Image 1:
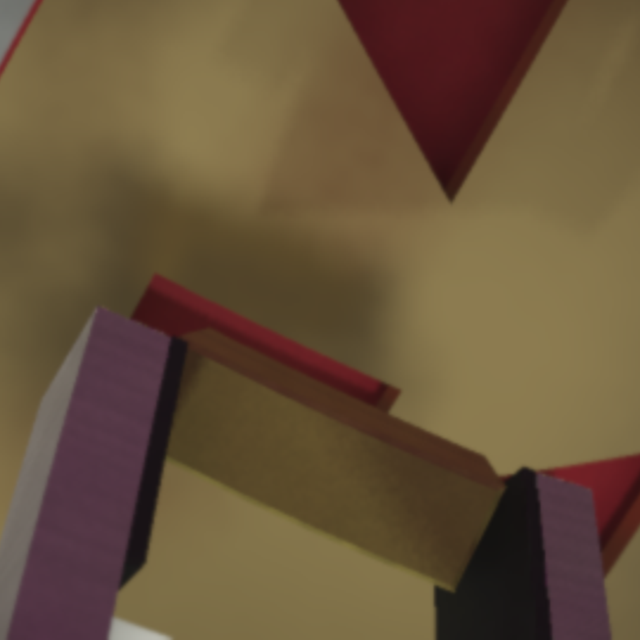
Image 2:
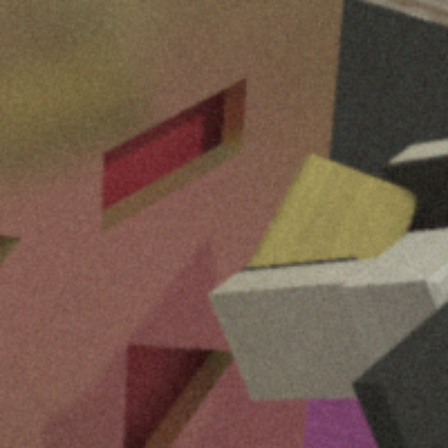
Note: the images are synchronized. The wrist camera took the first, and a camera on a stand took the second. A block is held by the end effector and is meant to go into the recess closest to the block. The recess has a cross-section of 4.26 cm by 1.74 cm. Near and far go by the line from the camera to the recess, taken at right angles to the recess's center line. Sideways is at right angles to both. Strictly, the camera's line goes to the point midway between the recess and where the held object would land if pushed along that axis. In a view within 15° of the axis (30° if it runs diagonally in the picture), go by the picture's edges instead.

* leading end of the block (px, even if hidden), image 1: [324, 439]
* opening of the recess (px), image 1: [255, 382]
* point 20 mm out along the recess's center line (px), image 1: [274, 444]
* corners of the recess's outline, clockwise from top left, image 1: [155, 272], [402, 390], [347, 478], [101, 369]
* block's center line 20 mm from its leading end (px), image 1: [316, 466]
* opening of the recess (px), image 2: [176, 152]
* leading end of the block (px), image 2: [269, 236]
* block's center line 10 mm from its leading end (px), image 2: [321, 256]
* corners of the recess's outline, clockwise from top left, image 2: [103, 153], [247, 76], [242, 152], [100, 234]
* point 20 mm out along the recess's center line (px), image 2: [258, 191]
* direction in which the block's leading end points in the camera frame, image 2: [-0.91, -0.33, 0.24]
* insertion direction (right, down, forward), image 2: [-0.75, -0.28, 0.60]
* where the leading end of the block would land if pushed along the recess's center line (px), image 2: [163, 184]
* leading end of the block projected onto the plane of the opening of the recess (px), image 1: [292, 361]
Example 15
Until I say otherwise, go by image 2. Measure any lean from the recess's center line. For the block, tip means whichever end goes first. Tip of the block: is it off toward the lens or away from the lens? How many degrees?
Toward the lens, 23°
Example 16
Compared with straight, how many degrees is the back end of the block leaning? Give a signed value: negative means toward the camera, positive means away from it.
+23°
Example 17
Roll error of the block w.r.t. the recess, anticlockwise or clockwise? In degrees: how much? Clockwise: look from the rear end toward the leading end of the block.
anticlockwise, 3°
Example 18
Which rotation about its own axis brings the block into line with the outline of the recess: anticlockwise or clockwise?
clockwise
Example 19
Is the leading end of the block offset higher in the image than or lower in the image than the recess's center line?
lower
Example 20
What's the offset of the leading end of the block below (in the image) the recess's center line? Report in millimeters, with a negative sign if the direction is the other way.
6.6
